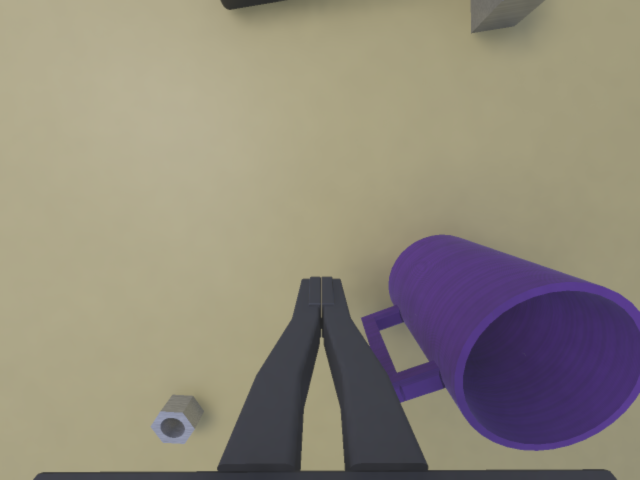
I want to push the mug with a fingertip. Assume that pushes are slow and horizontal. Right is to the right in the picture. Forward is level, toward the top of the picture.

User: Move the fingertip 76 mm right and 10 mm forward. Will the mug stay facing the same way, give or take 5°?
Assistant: No

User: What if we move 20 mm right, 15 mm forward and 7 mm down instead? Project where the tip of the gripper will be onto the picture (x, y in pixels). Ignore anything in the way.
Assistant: (357, 262)

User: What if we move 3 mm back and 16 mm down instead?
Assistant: (321, 286)

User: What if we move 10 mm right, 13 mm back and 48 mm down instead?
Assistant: (335, 281)

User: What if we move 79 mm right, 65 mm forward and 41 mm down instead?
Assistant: (444, 170)

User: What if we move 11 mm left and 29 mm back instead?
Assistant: (300, 341)

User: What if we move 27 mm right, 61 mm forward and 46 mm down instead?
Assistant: (361, 178)

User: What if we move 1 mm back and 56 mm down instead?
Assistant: (320, 262)

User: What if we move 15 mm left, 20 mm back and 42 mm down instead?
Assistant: (300, 294)
